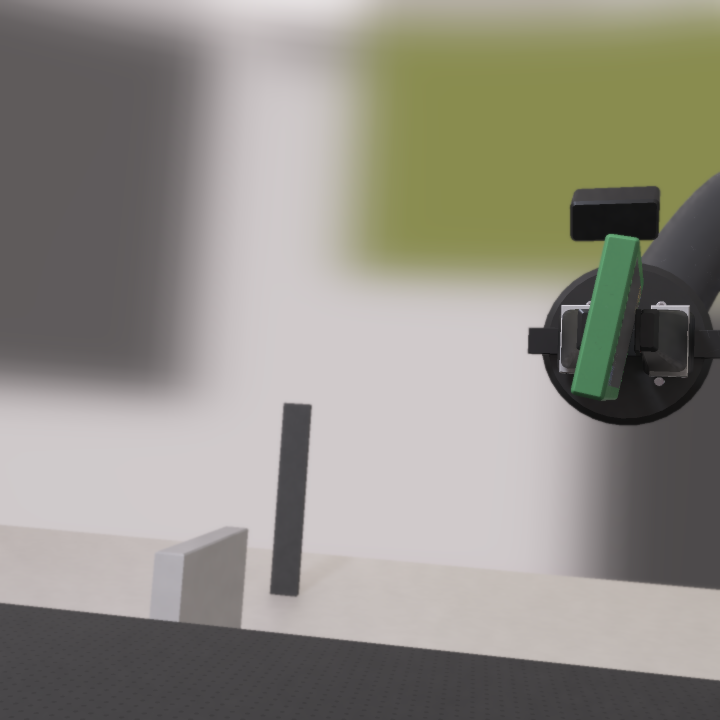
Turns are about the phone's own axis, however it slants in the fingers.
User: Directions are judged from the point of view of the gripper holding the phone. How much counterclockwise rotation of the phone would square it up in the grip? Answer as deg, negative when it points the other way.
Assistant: -10.5
